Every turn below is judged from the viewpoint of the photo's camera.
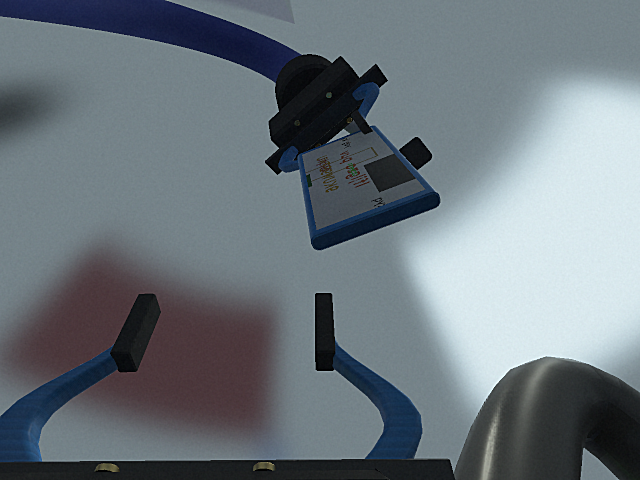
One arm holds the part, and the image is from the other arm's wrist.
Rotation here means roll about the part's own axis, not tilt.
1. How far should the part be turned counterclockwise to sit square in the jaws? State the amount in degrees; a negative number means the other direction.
20
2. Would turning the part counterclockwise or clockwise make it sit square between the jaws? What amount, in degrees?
20° counterclockwise
